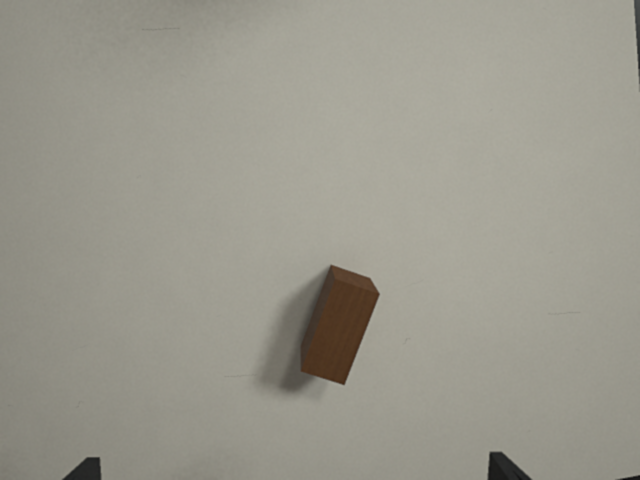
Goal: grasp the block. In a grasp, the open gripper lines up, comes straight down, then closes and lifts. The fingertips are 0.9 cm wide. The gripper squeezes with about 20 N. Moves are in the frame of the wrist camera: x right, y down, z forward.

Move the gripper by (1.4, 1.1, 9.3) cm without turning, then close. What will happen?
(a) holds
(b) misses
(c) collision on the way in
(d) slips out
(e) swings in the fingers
b
